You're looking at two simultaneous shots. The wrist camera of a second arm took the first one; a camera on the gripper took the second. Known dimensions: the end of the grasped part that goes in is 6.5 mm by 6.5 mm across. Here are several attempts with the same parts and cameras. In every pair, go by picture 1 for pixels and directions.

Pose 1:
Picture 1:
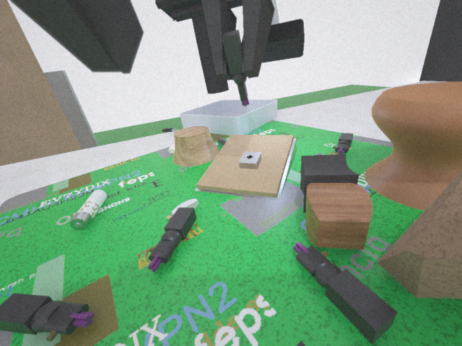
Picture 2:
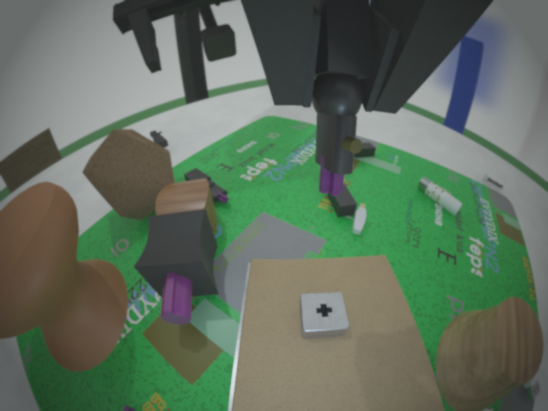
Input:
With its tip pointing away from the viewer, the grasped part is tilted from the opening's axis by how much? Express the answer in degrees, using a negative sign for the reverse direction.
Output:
5
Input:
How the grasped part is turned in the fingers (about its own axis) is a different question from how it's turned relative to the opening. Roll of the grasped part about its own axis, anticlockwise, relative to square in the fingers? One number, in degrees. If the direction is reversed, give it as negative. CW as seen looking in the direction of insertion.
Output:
13
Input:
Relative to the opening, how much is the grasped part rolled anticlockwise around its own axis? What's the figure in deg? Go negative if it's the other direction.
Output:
13
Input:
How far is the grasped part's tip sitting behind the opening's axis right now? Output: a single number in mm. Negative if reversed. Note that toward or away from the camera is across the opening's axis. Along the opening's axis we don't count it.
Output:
-2.1
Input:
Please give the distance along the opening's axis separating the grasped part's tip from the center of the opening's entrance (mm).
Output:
60.5 mm

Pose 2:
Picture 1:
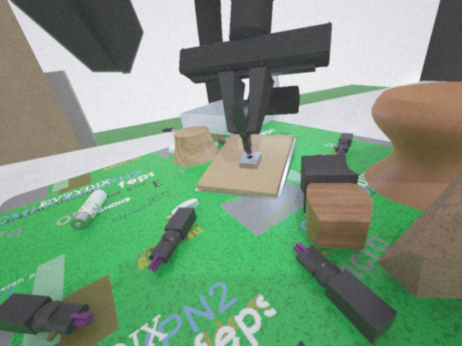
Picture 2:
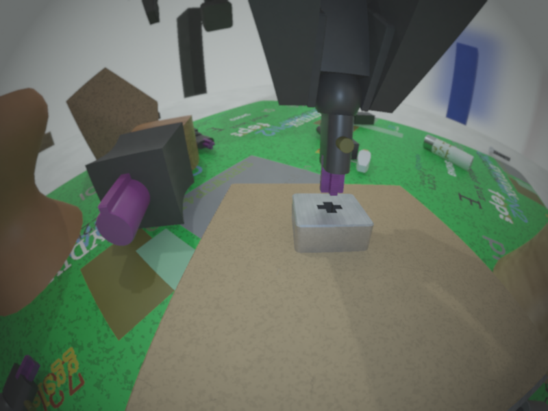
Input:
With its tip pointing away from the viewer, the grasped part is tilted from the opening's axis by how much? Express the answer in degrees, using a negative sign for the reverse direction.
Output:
0
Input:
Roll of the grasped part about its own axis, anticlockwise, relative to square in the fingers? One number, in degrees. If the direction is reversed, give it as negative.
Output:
0
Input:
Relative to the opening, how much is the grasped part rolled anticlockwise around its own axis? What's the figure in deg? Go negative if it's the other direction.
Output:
0
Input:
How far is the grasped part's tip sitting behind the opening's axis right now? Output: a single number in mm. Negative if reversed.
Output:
0.0
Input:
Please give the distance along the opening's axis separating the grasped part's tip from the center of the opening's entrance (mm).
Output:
4.8 mm

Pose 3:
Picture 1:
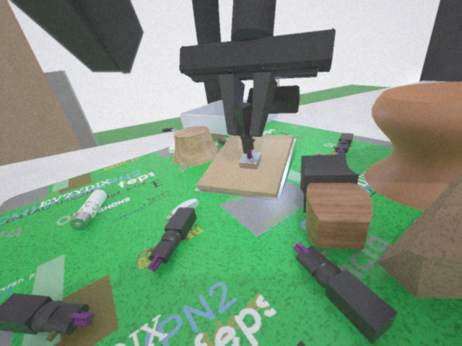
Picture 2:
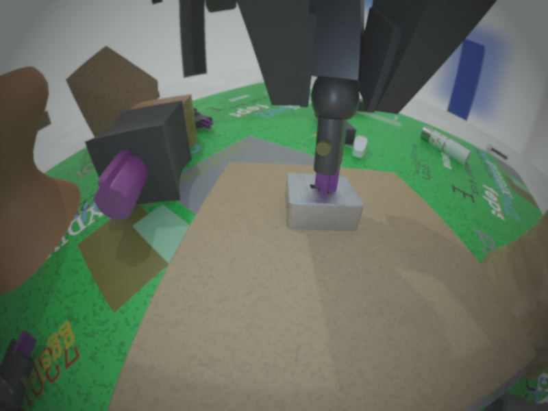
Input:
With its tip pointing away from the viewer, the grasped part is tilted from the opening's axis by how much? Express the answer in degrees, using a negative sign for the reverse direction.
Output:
-1
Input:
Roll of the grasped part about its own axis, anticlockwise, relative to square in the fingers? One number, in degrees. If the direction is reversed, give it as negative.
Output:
-23
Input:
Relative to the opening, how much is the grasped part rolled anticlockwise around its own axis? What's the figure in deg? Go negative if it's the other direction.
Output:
-23
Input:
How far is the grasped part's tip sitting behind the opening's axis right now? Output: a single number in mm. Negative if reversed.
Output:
1.7
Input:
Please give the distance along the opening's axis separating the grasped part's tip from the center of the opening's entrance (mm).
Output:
0.3 mm
